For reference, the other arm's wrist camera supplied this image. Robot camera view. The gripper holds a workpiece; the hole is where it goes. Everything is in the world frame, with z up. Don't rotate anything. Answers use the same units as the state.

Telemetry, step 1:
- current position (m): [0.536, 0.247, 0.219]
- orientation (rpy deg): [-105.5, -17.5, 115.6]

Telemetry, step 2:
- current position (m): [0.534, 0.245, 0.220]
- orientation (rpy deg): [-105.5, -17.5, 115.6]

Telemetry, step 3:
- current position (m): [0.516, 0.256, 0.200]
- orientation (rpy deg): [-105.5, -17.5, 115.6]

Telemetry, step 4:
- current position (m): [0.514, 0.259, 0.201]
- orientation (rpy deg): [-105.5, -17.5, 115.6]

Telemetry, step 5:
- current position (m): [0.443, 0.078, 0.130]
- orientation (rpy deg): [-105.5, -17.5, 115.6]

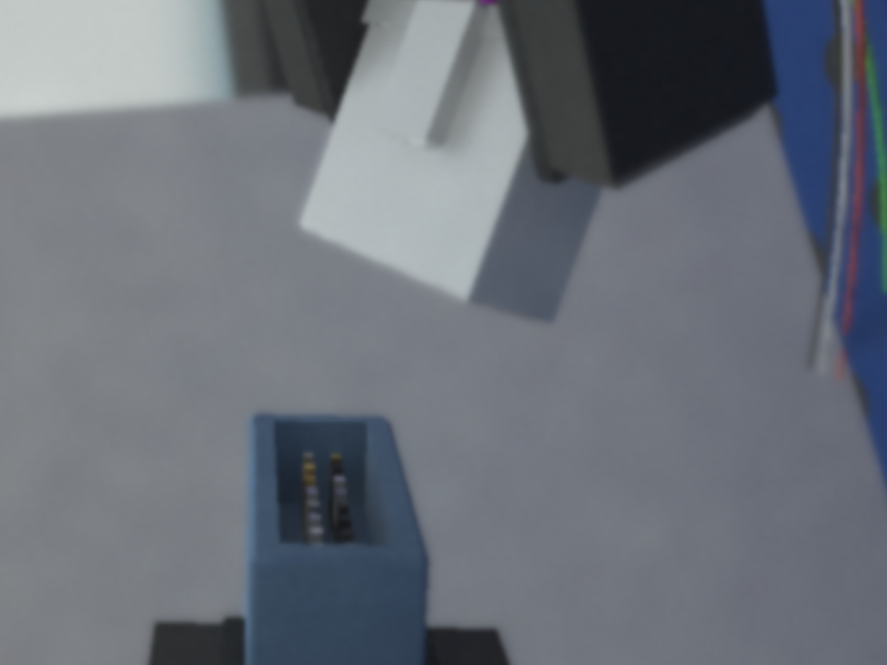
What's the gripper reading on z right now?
0.130 m
